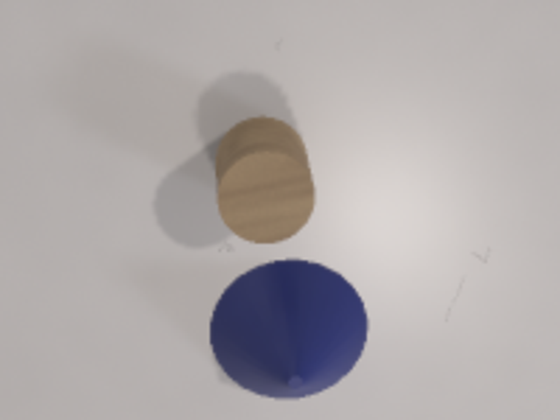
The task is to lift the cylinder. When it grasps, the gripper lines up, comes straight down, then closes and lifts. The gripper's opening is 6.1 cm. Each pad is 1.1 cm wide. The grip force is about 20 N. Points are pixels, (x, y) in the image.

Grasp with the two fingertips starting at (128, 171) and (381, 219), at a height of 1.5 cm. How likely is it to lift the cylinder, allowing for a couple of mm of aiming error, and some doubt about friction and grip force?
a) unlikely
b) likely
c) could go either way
b
